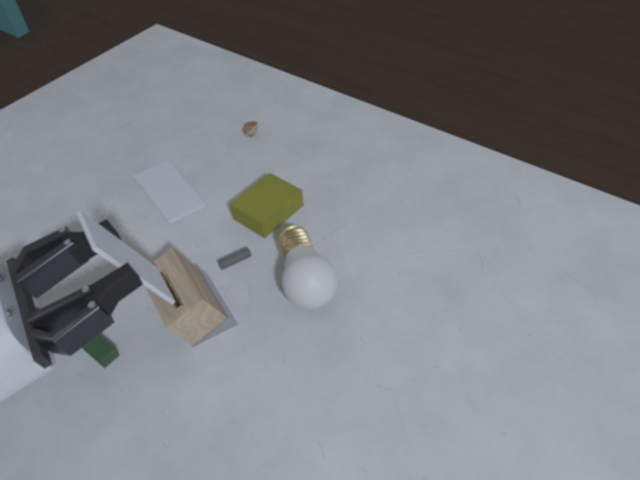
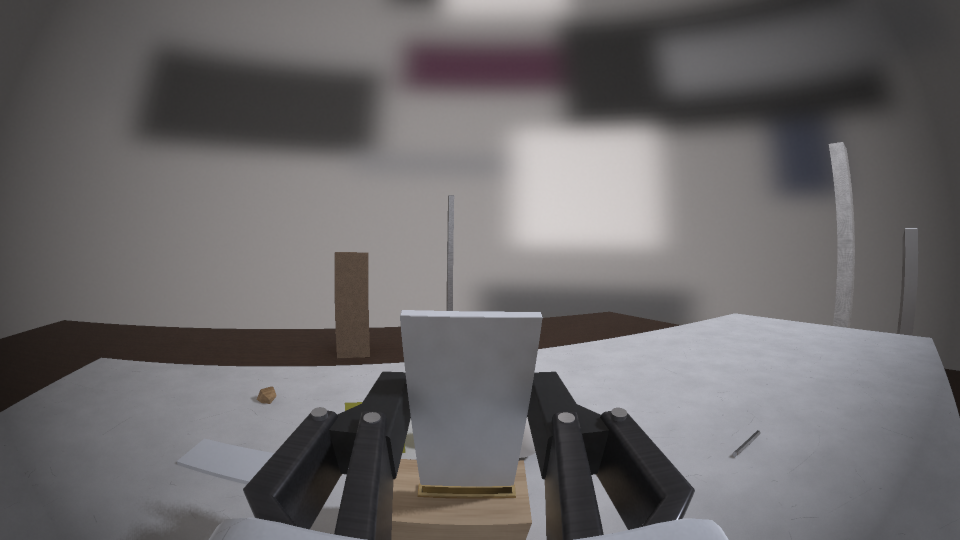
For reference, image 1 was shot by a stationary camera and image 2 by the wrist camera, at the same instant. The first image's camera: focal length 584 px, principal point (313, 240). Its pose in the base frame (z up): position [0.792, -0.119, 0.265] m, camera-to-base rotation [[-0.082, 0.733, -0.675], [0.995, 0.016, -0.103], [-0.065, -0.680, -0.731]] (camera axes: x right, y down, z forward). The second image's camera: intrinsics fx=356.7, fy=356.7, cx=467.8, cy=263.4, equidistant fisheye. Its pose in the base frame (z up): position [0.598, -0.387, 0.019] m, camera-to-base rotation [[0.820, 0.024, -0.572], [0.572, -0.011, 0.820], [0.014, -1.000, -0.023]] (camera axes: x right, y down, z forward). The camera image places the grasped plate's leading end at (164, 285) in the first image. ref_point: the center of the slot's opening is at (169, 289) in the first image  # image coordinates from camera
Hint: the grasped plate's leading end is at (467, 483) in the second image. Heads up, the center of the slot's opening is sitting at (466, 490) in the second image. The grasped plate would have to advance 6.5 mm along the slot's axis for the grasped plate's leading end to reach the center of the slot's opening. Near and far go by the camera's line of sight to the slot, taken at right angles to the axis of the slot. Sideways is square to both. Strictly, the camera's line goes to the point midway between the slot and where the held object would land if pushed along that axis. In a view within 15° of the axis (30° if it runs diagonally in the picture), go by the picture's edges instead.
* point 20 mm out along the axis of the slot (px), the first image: (154, 278)
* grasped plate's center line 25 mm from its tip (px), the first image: (144, 271)
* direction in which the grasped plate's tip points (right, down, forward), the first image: [0.38, 0.48, 0.79]
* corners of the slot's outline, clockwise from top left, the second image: (422, 486), (511, 486), (512, 493), (421, 492)
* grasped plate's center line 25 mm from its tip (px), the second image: (467, 450)
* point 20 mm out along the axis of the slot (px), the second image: (467, 467)
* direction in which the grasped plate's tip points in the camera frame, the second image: [-0.02, 0.92, 0.39]
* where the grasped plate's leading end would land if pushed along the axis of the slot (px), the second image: (466, 490)
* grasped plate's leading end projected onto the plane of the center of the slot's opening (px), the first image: (169, 289)

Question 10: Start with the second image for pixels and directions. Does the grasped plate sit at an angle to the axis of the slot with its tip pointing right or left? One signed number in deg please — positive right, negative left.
0
